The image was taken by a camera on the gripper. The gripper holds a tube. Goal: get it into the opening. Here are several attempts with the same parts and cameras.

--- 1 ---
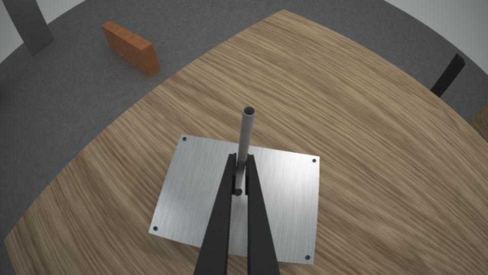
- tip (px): (237, 185)
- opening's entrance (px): (237, 191)
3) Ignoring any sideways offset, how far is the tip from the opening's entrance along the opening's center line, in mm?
Hard to tell from this far: about 0 to 19 mm. A closer look would help.

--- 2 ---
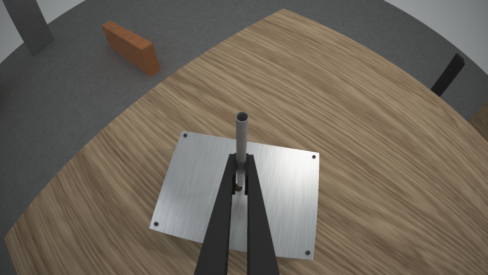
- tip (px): (240, 183)
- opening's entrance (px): (238, 187)
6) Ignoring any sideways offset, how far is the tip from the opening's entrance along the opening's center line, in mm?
Hard to tell from this far: about 0 to 19 mm. A closer look would help.

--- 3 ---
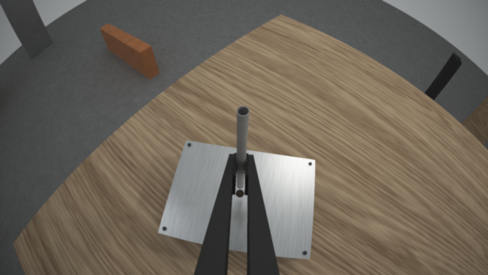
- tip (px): (240, 185)
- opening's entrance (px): (239, 193)
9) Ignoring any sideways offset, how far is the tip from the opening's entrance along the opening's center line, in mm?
Hard to tell from this far: about 15 to 37 mm. A closer look would help.

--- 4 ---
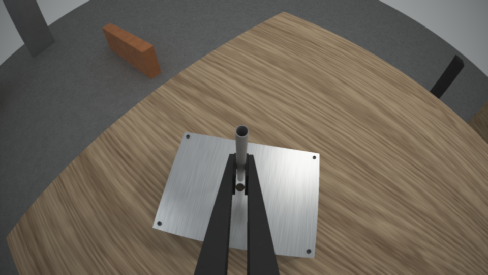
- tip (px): (240, 178)
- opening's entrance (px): (240, 187)
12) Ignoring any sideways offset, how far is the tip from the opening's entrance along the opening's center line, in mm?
Hard to tell from this far: about 2 to 23 mm. A closer look would help.

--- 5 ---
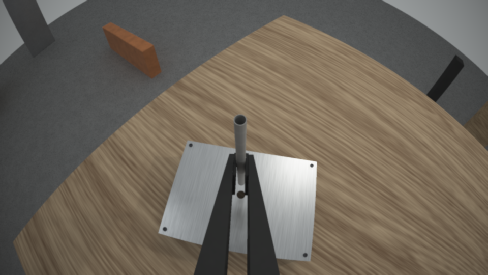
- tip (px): (241, 182)
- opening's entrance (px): (240, 194)
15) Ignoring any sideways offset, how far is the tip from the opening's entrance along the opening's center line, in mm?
Hard to tell from this far: about 14 to 36 mm. A closer look would help.

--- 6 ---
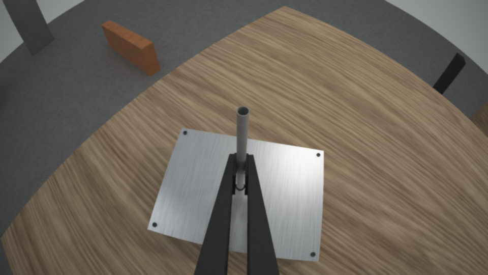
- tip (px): (240, 185)
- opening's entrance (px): (240, 186)
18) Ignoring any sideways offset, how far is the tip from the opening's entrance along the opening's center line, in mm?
Hard to tell from this far: about 0 to 10 mm. A closer look would help.

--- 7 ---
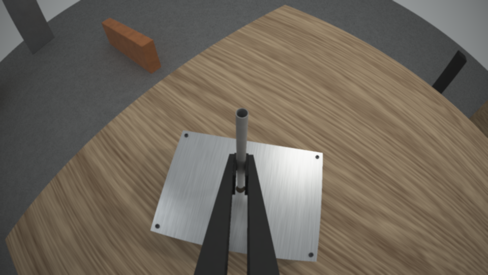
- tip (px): (240, 184)
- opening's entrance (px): (240, 188)
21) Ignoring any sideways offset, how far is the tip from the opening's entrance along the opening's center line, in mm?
Hard to tell from this far: about 0 to 16 mm. A closer look would help.

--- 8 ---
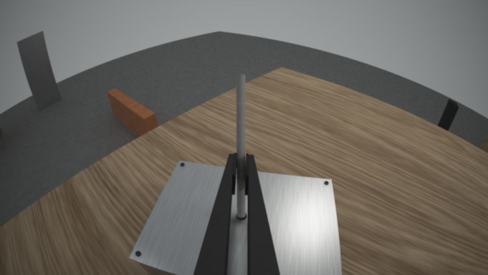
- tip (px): (241, 215)
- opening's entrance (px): (241, 215)
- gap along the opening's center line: 3 mm
